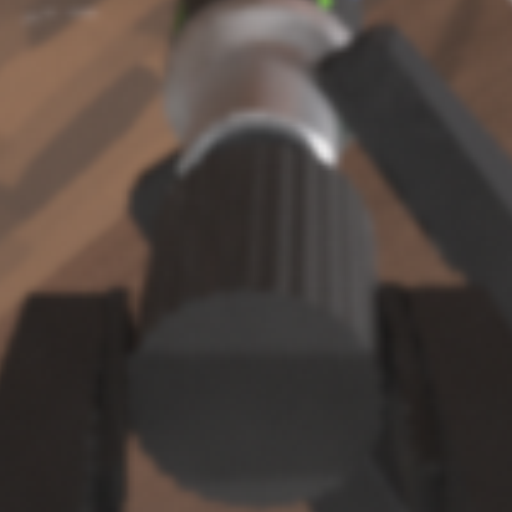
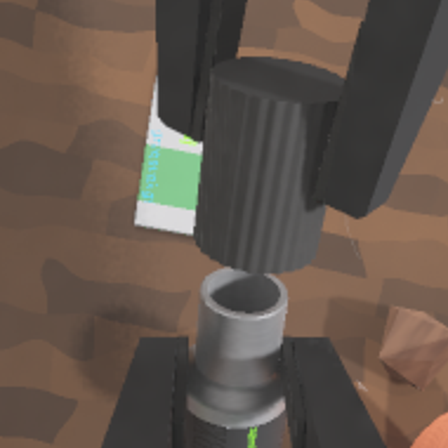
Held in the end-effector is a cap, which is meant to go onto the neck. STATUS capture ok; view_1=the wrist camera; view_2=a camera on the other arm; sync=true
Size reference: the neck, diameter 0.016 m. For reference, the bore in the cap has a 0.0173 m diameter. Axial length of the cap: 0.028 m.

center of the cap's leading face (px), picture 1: x=263, y=241
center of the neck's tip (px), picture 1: x=256, y=184
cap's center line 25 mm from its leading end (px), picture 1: x=254, y=382
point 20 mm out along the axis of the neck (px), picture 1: x=248, y=292
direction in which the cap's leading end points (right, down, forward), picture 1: [0.09, -0.44, 0.89]
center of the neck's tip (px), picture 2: x=244, y=290
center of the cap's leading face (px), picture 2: x=255, y=241
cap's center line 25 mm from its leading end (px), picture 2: x=278, y=98
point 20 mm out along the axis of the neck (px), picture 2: x=255, y=192
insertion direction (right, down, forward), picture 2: [-0.06, 0.80, 0.60]
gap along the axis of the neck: 11.0 mm
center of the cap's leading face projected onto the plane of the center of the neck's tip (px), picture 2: x=248, y=293
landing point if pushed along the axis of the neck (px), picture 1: x=266, y=184
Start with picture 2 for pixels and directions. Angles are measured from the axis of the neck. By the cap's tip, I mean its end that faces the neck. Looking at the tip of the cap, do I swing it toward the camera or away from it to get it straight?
Away
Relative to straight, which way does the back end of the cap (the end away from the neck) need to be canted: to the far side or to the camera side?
Camera side
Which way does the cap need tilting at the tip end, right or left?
Right
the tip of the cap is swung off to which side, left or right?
left
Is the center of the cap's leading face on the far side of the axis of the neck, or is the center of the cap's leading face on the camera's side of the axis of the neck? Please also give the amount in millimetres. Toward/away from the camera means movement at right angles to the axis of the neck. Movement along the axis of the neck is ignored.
camera's side, 0.6 mm
